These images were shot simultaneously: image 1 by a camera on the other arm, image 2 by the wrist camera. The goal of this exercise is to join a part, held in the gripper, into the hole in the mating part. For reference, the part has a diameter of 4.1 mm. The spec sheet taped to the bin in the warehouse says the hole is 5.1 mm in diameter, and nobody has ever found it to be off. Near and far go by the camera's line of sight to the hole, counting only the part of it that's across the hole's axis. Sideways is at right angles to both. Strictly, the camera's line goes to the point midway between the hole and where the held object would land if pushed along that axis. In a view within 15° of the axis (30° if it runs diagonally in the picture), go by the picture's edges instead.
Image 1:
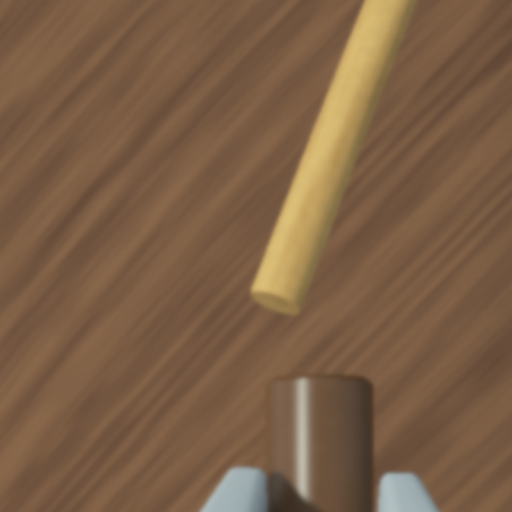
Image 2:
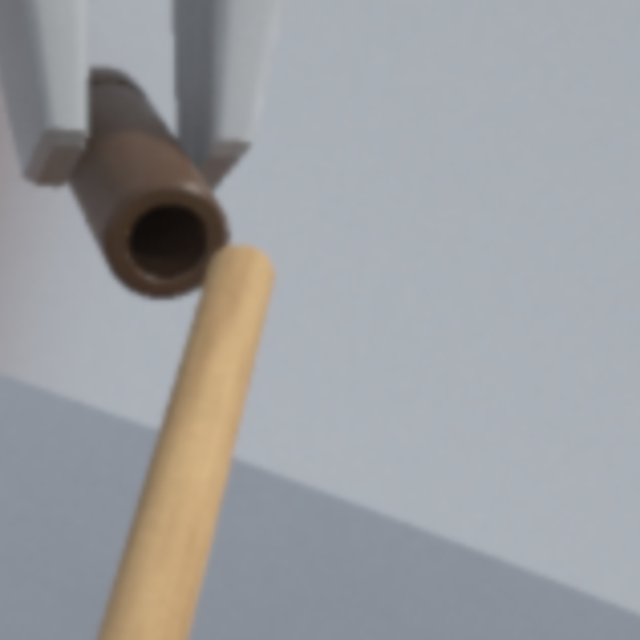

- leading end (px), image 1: [275, 302]
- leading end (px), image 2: [241, 273]
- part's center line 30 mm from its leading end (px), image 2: [166, 552]
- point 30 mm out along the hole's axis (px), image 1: [317, 15]
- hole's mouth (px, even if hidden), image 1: [319, 379]
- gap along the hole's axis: 5.9 mm
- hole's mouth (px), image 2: [168, 242]
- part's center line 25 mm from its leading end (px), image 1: [376, 38]
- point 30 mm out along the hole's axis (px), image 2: [285, 452]
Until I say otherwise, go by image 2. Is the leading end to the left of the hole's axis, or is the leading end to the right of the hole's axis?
right
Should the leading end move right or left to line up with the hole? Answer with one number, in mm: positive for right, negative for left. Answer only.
-2.9
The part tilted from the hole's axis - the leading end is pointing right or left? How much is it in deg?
right, 20°
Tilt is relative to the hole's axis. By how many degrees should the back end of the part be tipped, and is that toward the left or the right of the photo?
20°, toward the right.
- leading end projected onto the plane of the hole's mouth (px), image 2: [220, 240]
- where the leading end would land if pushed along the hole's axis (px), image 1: [275, 379]
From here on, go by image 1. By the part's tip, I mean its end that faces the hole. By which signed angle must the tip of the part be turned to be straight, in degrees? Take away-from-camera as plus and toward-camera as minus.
+8°
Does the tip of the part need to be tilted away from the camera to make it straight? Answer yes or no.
yes
